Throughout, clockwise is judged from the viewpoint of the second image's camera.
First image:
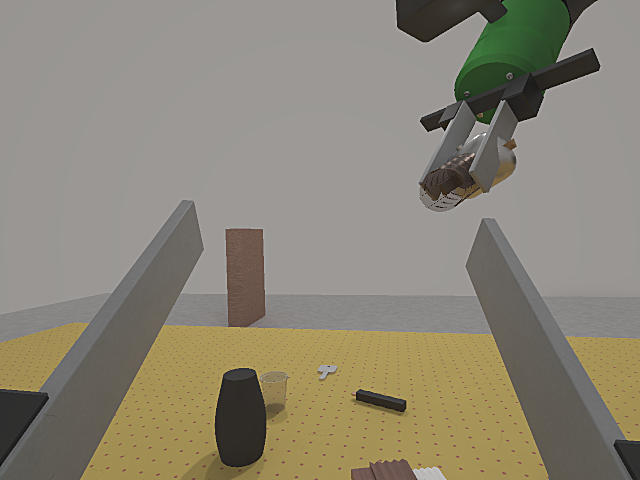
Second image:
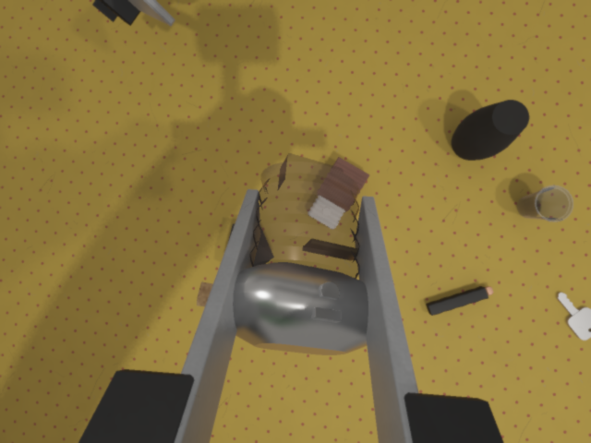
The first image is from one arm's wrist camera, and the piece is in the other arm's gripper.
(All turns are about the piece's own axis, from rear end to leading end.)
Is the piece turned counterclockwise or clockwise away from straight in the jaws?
clockwise
